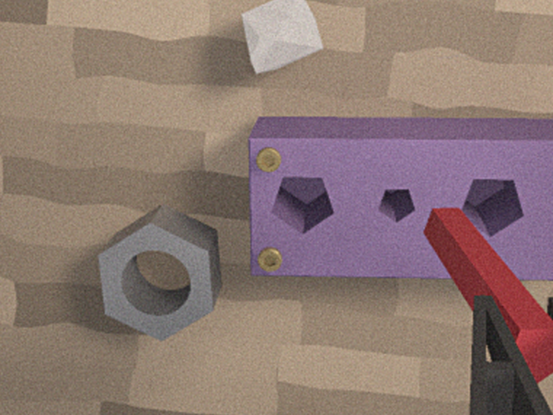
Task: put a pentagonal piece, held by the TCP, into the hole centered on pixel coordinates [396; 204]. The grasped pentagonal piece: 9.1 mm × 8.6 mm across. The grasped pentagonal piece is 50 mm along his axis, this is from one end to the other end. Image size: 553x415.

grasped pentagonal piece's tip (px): (444,225)
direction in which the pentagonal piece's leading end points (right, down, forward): [-0.08, -0.20, 0.98]
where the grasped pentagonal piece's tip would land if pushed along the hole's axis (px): (422,164)
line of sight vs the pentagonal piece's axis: 26°

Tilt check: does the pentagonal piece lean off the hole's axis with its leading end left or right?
left

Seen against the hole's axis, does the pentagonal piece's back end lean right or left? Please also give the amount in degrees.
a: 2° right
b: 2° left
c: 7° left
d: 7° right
d
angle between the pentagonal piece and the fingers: 7°

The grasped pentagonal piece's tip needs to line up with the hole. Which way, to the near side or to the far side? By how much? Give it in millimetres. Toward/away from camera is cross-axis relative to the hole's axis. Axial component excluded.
far side, 8.8 mm

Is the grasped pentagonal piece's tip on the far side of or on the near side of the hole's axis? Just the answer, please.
near side
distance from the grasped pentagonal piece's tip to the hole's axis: 12.8 mm
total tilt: 7°
